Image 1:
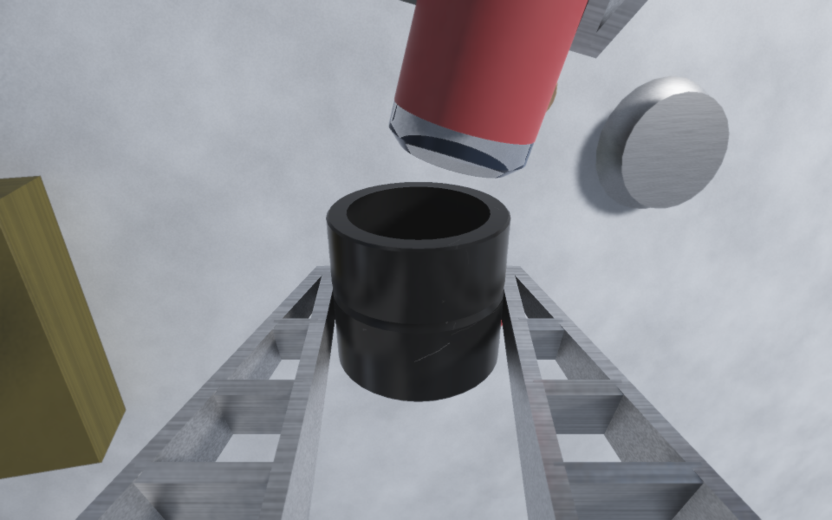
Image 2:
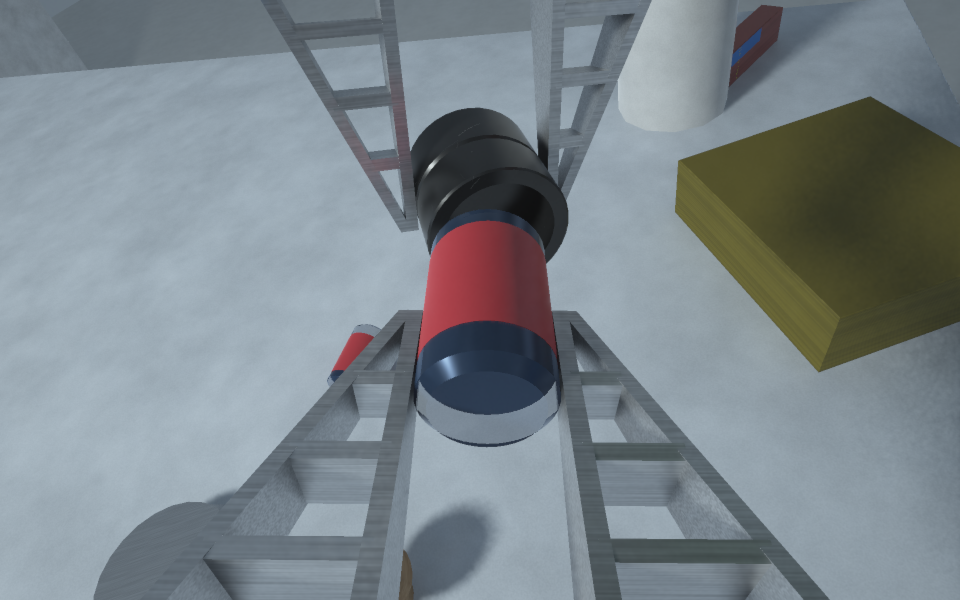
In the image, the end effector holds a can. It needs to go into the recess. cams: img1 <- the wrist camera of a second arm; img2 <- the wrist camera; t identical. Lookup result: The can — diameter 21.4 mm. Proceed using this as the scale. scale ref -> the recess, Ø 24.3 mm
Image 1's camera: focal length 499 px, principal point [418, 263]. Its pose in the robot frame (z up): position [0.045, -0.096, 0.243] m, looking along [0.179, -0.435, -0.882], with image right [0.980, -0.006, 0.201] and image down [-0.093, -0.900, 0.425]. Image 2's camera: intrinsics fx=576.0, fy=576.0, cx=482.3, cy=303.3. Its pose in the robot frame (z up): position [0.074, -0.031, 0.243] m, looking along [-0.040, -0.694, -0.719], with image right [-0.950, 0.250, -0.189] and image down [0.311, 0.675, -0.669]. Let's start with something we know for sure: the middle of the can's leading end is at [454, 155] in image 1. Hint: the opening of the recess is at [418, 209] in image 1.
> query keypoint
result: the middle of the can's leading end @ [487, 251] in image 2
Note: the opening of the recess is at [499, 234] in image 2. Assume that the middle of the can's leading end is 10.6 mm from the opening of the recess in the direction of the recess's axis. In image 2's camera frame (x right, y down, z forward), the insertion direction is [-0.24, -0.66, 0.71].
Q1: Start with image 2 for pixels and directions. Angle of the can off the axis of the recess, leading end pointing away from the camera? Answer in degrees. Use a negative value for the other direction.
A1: 6
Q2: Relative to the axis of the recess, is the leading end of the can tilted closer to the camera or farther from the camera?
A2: Farther
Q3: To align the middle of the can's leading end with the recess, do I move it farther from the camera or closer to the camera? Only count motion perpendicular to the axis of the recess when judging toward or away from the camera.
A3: Farther
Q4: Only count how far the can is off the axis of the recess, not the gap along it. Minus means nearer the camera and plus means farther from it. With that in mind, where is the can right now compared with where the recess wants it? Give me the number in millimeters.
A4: -6.0 mm
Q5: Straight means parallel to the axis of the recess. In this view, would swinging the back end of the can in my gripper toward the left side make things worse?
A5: Yes
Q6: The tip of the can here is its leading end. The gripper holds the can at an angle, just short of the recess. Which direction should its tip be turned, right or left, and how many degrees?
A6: Left, 14 degrees
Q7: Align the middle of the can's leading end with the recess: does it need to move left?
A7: No
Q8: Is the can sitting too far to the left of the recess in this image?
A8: Yes
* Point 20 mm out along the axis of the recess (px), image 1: [418, 86]
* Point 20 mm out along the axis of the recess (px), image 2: [528, 295]
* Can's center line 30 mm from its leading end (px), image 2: [487, 368]
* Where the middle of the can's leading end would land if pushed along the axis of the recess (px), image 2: [474, 220]
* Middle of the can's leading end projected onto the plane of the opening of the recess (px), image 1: [451, 219]
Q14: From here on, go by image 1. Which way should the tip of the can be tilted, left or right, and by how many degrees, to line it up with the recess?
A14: Right, 15 degrees
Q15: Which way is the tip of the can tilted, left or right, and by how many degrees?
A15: Left, 15 degrees
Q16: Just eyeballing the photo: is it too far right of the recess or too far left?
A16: It's too far right.
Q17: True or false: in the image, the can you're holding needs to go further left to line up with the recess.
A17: True
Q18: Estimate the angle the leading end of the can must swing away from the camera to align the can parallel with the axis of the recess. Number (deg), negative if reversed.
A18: 0
